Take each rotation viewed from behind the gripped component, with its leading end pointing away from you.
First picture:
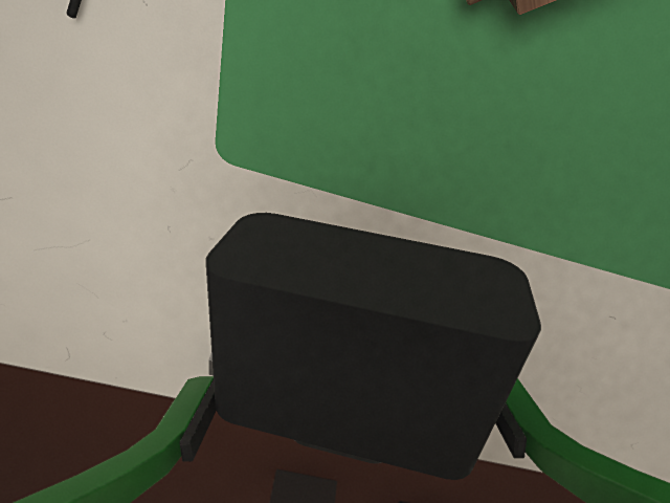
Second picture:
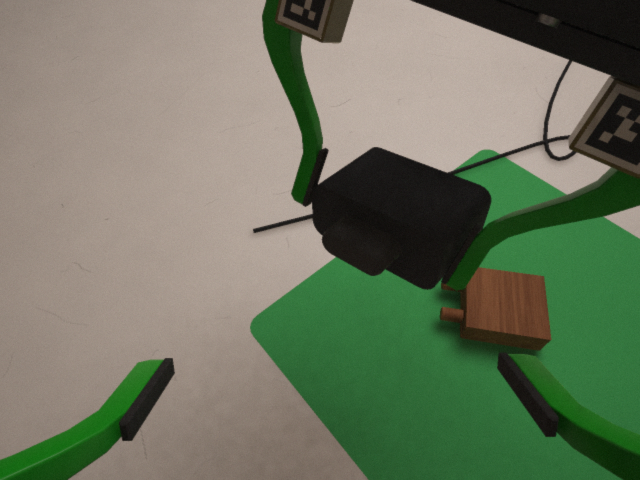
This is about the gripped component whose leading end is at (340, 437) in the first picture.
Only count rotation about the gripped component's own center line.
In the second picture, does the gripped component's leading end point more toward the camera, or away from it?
toward

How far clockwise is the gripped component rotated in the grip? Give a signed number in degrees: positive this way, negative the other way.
11
